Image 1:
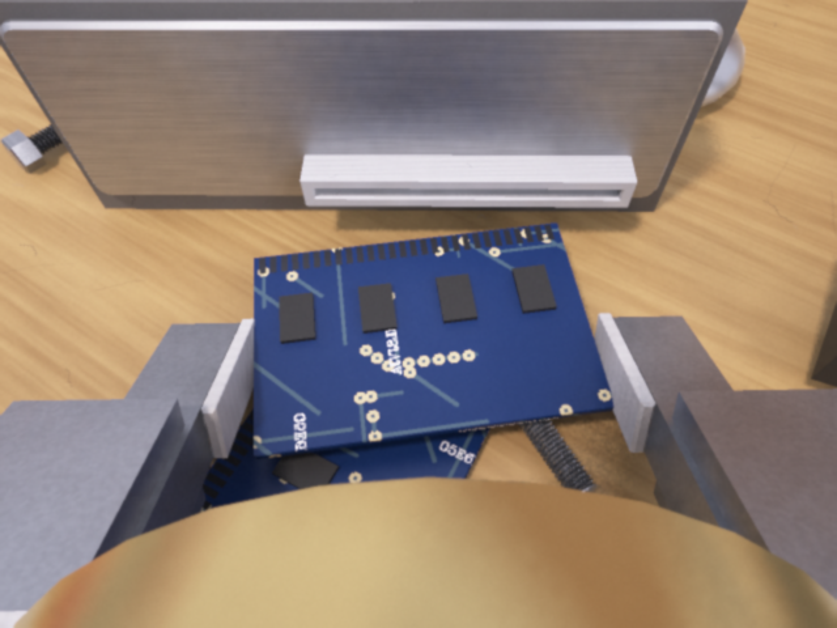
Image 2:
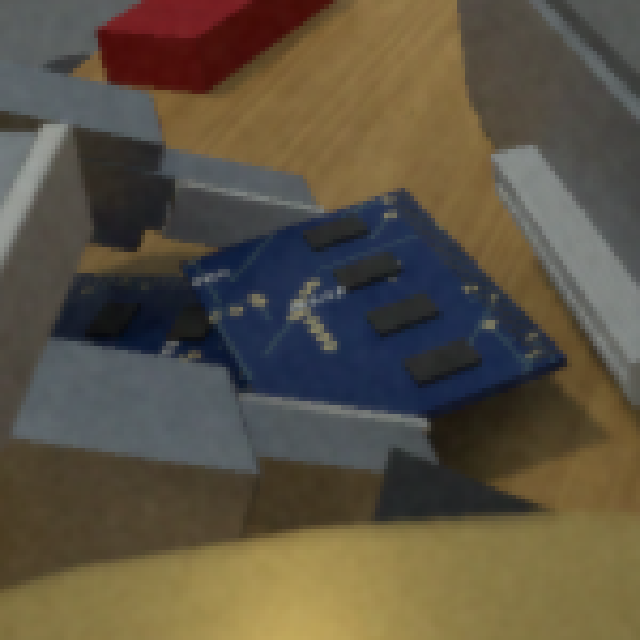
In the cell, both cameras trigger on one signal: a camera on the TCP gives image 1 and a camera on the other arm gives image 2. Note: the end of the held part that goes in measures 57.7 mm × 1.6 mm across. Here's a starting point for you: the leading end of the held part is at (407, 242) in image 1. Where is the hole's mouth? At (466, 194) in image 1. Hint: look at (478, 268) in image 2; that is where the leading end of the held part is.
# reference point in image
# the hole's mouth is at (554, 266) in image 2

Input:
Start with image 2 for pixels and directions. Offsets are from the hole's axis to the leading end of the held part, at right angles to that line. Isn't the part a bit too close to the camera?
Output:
No
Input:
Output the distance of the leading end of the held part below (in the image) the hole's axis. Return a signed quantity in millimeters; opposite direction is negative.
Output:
-2.3
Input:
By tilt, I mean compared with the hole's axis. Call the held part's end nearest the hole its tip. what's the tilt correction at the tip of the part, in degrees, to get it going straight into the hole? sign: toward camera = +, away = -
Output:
+7°
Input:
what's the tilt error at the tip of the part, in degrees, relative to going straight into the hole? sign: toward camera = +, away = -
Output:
-7°
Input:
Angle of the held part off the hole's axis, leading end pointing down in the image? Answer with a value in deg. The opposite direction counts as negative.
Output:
-6
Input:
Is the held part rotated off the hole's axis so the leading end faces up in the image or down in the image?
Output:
up
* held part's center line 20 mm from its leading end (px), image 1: (422, 333)
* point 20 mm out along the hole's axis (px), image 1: (469, 279)
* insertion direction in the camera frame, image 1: [0.02, -0.84, 0.54]
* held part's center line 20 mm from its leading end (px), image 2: (351, 313)
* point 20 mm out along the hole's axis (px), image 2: (415, 299)
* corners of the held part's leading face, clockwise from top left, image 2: (406, 189), (565, 353), (566, 362), (408, 198)
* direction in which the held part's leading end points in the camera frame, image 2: [0.88, -0.29, 0.37]
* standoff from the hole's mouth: 8.4 mm
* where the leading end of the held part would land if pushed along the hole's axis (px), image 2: (533, 255)
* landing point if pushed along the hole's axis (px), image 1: (408, 208)
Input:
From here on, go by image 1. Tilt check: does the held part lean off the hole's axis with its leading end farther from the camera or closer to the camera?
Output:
closer
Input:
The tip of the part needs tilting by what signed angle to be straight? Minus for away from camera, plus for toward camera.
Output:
-2°
